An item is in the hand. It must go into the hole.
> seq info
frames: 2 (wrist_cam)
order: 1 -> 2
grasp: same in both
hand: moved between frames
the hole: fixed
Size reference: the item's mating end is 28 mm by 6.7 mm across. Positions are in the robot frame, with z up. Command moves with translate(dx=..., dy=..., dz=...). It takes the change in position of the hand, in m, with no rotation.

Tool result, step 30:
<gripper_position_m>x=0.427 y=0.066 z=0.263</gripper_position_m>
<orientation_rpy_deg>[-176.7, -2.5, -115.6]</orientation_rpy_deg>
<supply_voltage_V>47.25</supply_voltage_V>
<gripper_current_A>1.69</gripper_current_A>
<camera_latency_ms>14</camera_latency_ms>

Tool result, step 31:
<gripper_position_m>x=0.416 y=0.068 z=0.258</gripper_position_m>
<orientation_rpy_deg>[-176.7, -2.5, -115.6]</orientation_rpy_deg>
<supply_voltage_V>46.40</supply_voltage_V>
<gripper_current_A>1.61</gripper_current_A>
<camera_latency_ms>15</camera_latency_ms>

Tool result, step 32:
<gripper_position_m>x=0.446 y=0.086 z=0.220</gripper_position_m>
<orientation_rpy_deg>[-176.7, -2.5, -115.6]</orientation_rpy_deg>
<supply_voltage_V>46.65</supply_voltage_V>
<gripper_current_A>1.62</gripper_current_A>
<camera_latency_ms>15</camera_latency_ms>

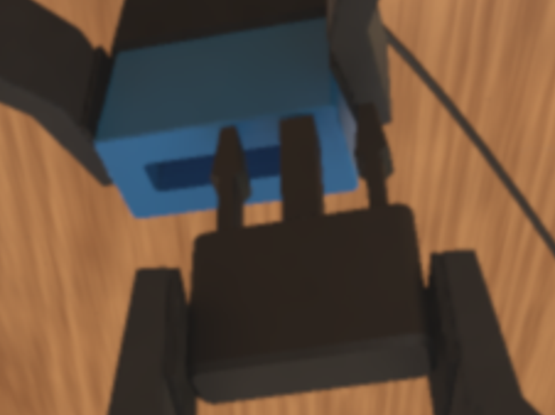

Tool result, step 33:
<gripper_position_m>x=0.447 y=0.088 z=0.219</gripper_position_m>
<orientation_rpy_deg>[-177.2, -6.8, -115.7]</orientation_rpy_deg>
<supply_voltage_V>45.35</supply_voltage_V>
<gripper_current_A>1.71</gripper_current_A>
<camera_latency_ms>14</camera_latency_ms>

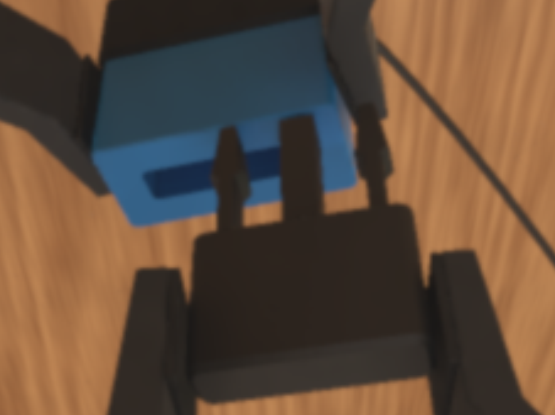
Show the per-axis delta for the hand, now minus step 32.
x=0.001 y=0.002 z=-0.001
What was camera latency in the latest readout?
14 ms
